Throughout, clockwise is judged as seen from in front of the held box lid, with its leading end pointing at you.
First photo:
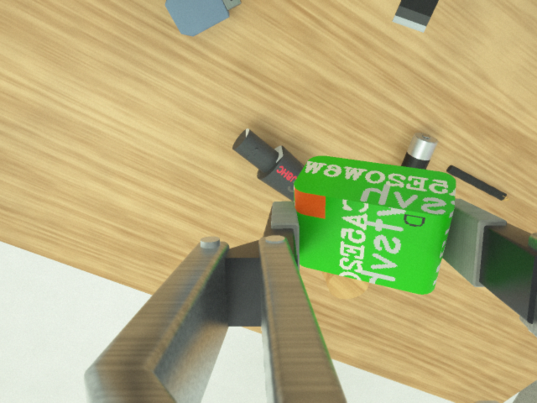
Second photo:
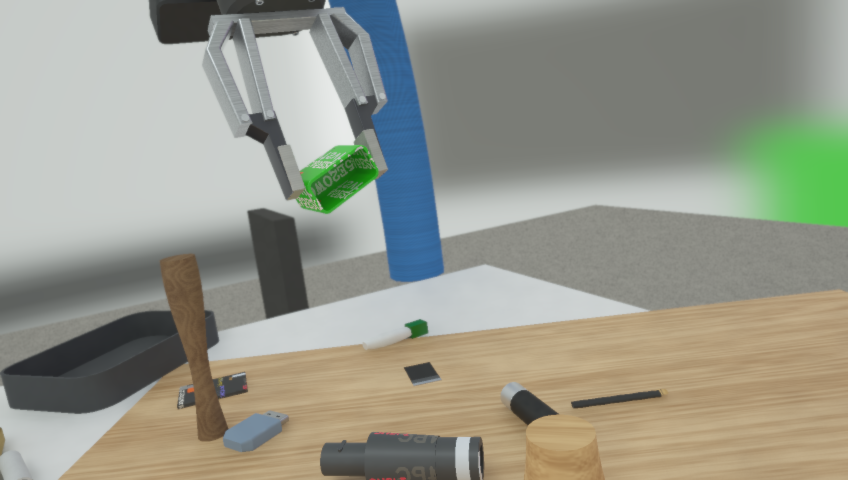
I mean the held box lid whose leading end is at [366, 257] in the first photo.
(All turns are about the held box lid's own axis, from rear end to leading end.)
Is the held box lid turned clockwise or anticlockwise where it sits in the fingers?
Anticlockwise
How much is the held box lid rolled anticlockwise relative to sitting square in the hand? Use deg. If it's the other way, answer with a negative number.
22
